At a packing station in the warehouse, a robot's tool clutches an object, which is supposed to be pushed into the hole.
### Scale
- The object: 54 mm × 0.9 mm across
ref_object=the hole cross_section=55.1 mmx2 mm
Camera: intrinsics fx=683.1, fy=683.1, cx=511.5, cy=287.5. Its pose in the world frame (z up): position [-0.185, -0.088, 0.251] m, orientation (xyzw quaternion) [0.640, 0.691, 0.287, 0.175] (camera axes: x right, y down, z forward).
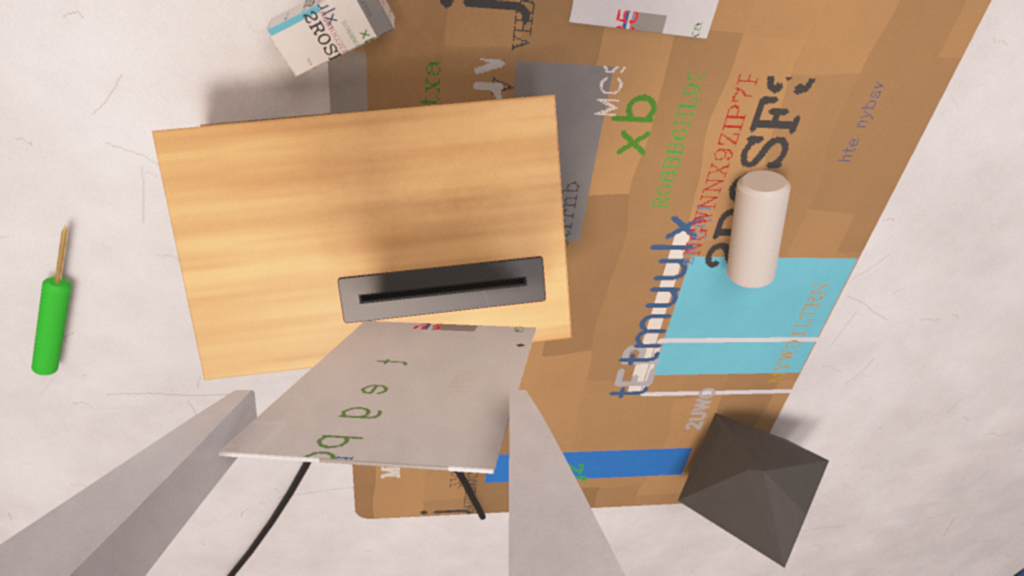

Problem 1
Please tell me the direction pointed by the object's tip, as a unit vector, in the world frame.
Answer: [0.37, 0.28, -0.88]
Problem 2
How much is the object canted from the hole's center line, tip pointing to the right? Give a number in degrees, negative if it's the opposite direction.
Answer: 13
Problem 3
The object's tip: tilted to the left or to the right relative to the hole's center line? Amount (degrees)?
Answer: Right, 13°
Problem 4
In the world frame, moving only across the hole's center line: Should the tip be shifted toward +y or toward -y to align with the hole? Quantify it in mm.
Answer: -y, 1.9 mm
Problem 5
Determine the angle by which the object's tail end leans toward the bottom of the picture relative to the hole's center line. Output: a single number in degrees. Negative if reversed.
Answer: 1
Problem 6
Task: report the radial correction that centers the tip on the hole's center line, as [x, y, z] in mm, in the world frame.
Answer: [-5.6, -1.9, -2.7]
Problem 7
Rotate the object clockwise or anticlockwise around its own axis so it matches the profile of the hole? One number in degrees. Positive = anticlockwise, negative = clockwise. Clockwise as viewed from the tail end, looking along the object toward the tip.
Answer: 5
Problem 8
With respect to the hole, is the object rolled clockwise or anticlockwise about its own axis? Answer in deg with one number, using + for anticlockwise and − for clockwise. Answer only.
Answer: -5
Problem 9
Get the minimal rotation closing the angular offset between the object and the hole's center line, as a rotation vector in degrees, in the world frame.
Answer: [-11, -2, -5]
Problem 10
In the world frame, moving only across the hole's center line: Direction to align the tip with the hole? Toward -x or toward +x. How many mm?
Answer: -x, 5.6 mm
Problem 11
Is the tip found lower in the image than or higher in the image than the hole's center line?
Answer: Lower
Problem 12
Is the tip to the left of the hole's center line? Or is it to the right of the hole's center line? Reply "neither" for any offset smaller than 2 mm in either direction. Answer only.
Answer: neither
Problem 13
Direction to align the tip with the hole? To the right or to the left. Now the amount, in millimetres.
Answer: Left, 1.5 mm
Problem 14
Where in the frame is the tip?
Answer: [449, 325]
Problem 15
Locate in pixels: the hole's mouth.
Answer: [443, 290]
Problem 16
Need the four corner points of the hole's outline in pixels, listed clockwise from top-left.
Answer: [361, 296], [523, 278], [523, 284], [362, 301]
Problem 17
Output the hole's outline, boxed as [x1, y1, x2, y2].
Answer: [361, 278, 523, 301]
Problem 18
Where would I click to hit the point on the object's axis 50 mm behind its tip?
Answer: [404, 388]
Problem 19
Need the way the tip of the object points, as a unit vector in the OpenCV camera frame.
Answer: [0.12, -0.25, 0.96]
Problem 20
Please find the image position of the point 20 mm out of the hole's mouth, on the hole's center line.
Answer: [443, 305]
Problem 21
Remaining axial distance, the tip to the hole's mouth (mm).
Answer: Hard to tell when looking along the axis: probably 10 to 34 mm. A look from the side would settle it.
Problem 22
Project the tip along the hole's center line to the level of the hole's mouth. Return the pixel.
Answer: [448, 308]
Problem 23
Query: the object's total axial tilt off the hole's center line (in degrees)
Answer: 13°
